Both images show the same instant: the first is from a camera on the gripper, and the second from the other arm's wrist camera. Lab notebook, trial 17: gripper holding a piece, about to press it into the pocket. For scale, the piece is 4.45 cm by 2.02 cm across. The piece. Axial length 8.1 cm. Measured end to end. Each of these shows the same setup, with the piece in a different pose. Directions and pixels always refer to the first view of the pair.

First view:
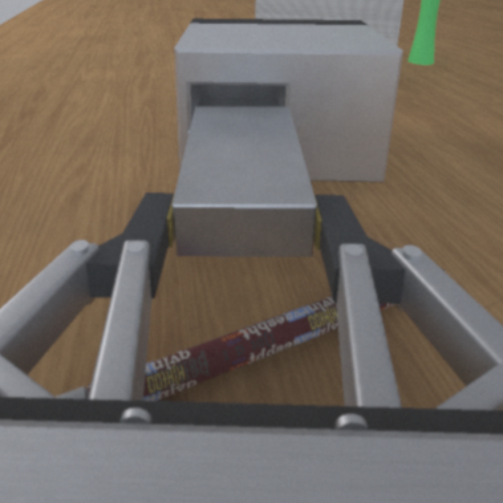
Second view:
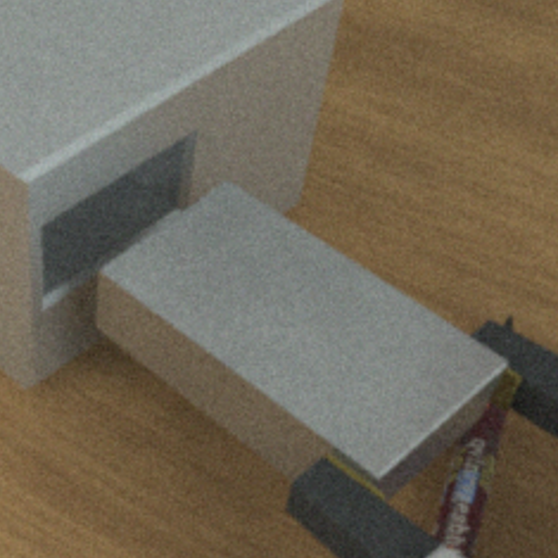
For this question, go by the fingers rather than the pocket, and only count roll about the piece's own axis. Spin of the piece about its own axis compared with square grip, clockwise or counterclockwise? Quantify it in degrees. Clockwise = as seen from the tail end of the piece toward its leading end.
0°
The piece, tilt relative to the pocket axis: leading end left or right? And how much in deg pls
Left, 1°
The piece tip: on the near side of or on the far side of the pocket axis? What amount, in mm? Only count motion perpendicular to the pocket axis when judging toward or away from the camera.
Far side, 4.1 mm
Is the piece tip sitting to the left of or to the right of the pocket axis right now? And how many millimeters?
Right, 2.3 mm

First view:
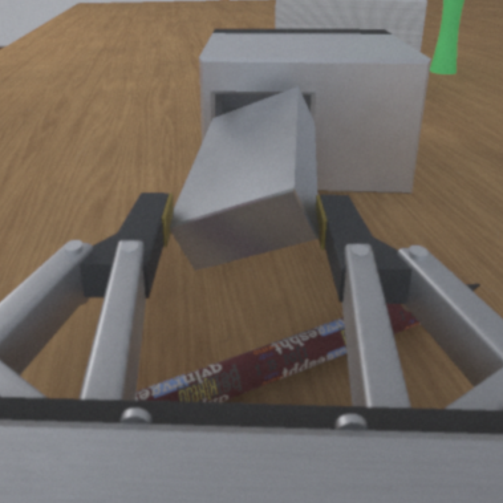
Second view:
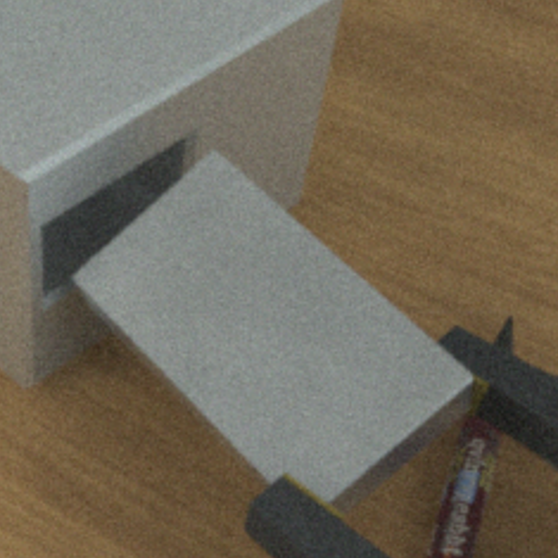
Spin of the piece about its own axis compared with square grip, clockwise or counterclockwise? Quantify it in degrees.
Counterclockwise, 25°
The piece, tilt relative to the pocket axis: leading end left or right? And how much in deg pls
Right, 6°
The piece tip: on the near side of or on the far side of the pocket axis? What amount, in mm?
Near side, 2.8 mm
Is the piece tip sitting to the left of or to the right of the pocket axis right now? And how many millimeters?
Right, 0.3 mm

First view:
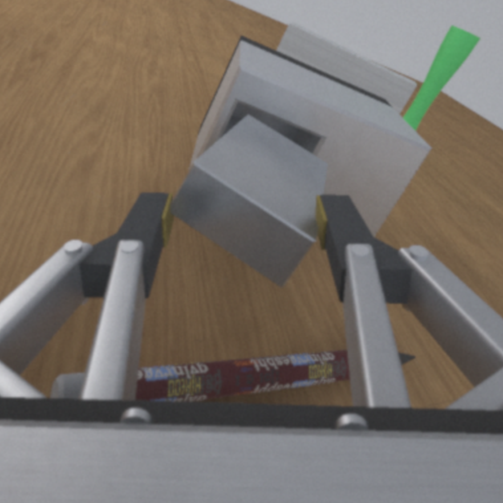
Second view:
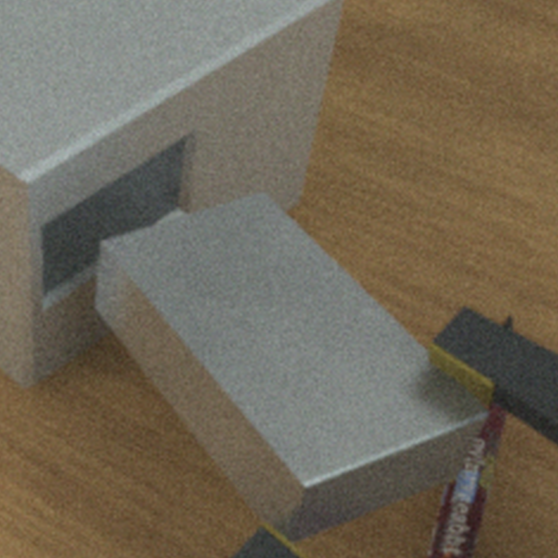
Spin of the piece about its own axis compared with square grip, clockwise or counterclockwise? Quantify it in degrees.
Clockwise, 29°
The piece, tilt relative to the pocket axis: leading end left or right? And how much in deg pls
Right, 11°
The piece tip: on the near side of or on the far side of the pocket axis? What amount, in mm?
Far side, 0.4 mm
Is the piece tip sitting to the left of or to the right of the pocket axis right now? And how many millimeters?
Right, 2.4 mm

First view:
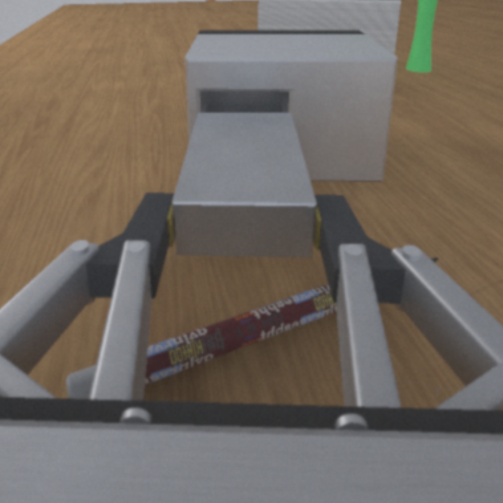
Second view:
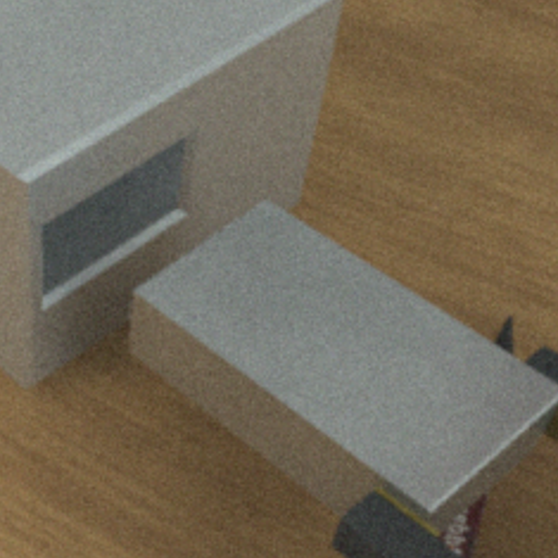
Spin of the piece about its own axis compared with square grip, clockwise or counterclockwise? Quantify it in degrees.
0°
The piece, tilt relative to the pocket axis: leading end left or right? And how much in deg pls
0°
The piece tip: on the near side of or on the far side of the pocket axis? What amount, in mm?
0.0 mm
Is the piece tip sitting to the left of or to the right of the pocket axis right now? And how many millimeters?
0.0 mm

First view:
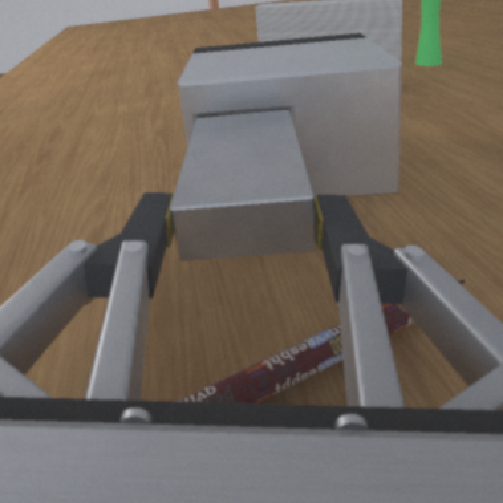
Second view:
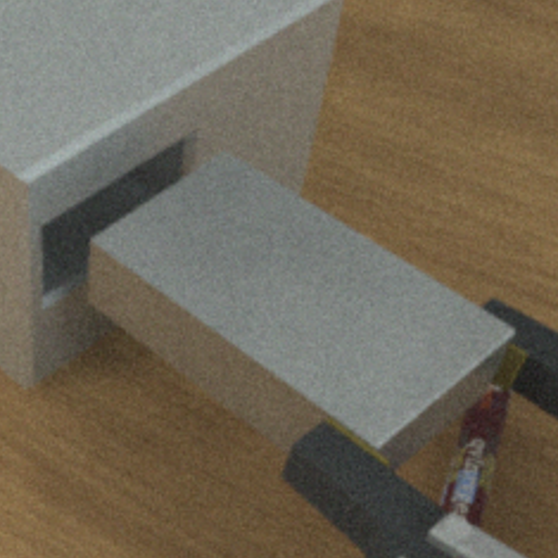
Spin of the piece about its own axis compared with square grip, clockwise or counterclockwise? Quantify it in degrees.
Counterclockwise, 6°
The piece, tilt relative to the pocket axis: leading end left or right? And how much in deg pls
0°
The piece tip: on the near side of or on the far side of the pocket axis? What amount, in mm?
Near side, 5.8 mm
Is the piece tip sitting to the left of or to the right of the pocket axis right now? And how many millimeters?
Left, 0.4 mm

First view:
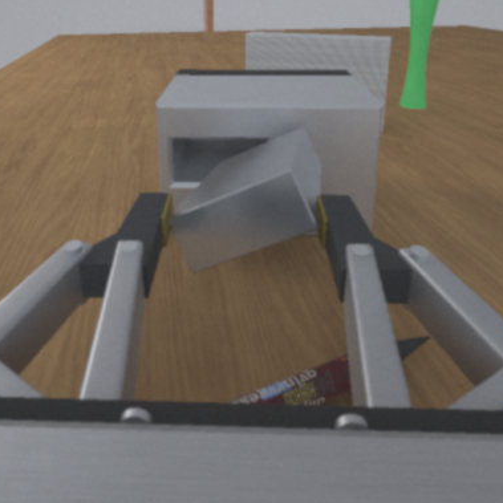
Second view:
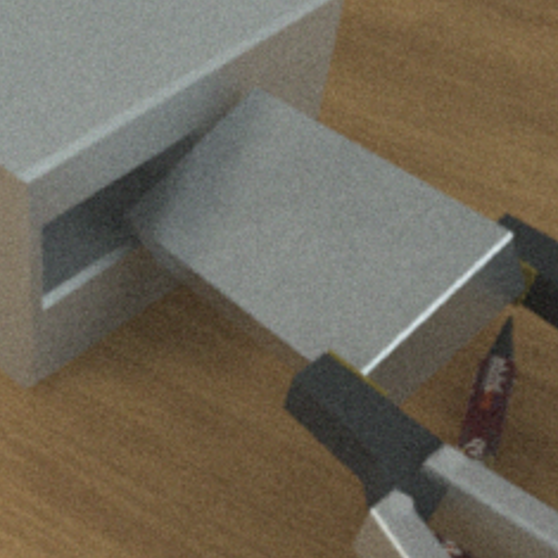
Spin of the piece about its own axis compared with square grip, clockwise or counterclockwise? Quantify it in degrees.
Counterclockwise, 25°
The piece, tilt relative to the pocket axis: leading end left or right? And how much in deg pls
Right, 10°
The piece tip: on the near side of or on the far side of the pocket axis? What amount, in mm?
Near side, 2.0 mm
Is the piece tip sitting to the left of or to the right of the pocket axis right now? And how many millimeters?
Right, 25.2 mm
